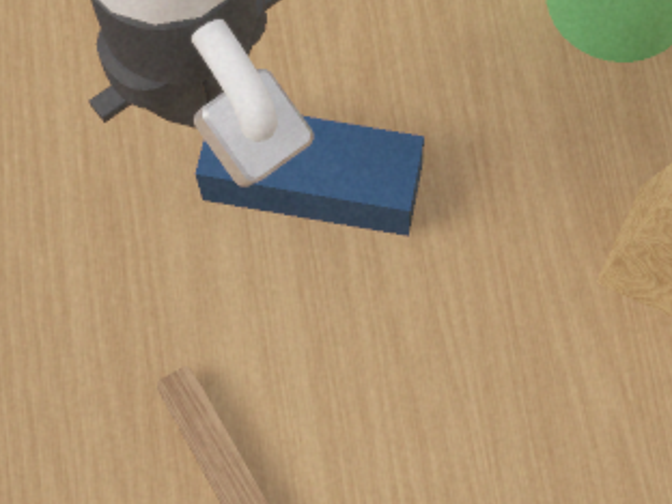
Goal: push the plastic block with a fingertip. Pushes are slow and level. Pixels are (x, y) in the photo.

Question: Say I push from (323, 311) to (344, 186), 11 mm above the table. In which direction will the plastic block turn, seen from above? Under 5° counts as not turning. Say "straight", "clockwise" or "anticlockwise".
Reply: anticlockwise
